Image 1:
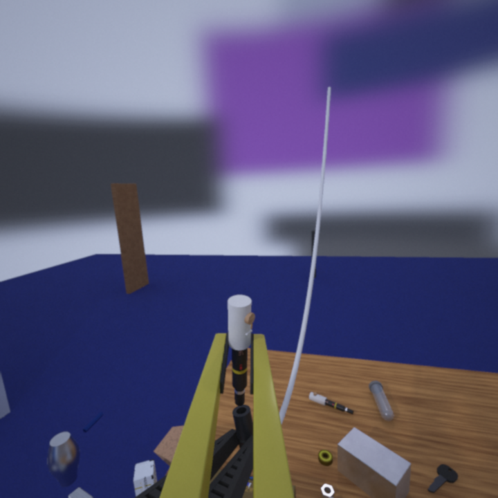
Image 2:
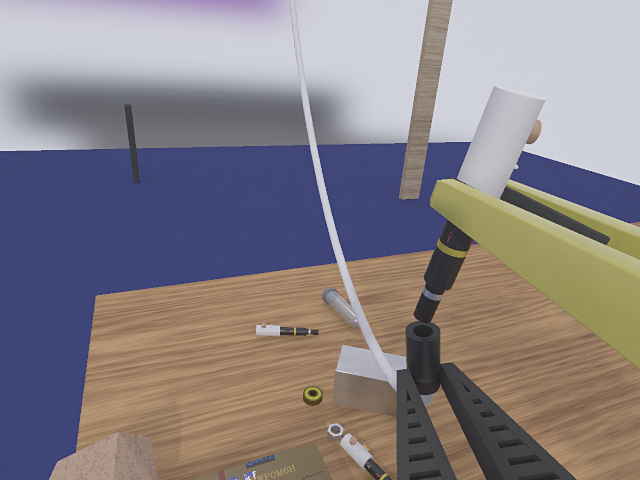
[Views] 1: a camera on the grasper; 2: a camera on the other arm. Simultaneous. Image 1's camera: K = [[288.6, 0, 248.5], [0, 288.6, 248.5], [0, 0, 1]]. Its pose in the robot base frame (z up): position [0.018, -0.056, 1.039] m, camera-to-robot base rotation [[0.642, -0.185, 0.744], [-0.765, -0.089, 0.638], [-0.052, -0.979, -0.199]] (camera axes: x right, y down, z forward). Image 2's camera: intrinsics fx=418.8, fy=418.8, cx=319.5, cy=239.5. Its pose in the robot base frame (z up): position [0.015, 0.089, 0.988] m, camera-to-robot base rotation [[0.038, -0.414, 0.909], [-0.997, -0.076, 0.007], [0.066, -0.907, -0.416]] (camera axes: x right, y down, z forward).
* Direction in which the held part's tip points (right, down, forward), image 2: [-0.21, 0.85, 0.48]
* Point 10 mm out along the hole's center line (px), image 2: (422, 305)
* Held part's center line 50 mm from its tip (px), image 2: (483, 176)
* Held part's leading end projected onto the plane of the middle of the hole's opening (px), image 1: (241, 410)
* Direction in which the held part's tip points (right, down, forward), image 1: [-0.01, 0.94, 0.35]
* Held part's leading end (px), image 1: (239, 402)
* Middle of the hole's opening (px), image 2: (422, 330)
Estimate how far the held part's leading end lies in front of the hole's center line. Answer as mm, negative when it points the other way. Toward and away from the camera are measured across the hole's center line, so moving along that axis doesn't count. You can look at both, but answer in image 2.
-0.1
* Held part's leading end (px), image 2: (422, 316)
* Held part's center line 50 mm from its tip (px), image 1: (239, 335)
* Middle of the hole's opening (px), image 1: (241, 410)
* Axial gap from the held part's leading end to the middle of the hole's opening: 5.6 mm
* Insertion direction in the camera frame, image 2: [0.11, 0.91, 0.41]
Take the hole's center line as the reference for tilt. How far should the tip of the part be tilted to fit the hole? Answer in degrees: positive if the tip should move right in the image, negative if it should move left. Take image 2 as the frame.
+19°
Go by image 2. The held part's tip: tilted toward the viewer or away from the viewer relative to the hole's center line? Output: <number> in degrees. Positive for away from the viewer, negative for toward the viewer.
1
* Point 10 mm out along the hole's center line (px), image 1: (238, 395)
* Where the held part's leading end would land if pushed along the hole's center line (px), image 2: (422, 330)
